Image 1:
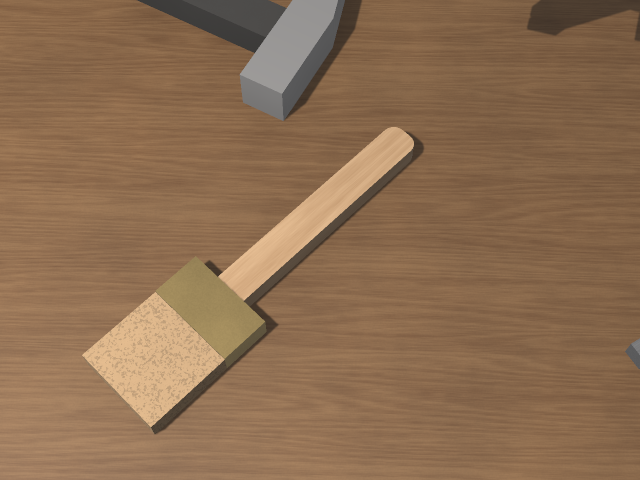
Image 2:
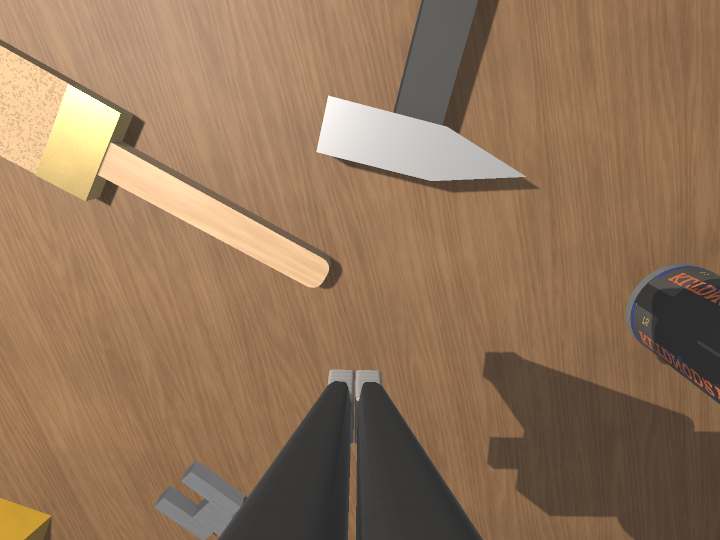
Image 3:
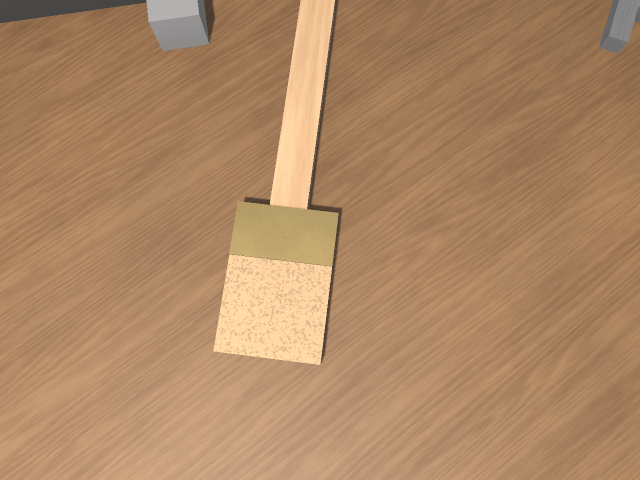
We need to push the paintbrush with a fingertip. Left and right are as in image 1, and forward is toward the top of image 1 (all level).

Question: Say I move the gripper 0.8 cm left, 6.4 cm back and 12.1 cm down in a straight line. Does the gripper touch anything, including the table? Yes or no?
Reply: No
